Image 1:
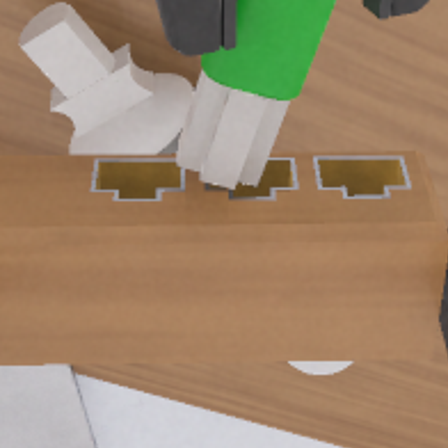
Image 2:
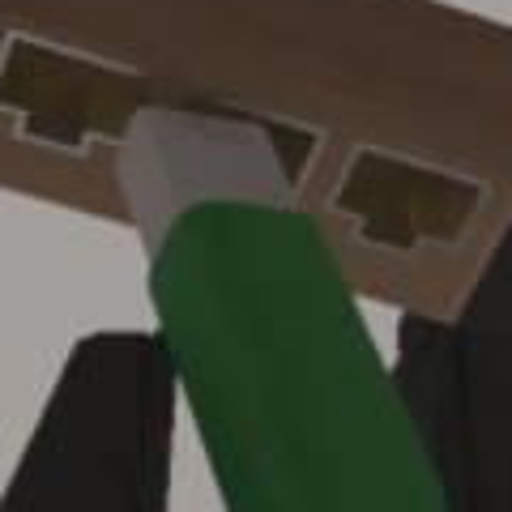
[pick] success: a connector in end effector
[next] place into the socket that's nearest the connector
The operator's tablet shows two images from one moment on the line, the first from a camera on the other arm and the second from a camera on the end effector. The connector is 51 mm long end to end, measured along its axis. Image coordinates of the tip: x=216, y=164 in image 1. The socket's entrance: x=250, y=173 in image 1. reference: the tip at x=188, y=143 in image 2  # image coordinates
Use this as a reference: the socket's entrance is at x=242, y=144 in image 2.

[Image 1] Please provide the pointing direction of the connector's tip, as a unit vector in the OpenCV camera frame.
[-0.30, 0.80, 0.51]
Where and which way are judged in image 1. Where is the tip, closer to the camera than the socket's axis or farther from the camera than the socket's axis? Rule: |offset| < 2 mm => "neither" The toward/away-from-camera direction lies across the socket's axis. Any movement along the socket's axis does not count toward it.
neither
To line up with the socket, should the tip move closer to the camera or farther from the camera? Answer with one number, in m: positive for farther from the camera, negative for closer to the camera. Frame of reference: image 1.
0.001
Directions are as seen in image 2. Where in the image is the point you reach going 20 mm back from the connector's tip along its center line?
x=250, y=295
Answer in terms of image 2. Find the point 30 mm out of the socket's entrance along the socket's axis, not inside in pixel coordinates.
x=233, y=368
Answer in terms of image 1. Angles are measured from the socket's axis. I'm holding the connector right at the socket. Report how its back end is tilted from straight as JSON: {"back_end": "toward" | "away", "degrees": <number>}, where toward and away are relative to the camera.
{"back_end": "away", "degrees": 3}
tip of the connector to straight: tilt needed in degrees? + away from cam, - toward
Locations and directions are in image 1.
+3°
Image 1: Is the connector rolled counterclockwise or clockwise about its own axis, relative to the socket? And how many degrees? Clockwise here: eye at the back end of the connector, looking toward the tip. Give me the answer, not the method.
2° clockwise
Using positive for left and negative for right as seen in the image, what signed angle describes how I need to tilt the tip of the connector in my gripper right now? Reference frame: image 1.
-17°
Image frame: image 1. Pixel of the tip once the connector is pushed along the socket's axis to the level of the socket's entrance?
x=216, y=175
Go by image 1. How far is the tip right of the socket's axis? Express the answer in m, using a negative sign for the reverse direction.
-0.005
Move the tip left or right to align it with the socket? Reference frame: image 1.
right
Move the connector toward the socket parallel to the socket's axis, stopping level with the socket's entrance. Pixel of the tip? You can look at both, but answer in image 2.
x=189, y=131
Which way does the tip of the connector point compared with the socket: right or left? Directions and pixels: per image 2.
Left
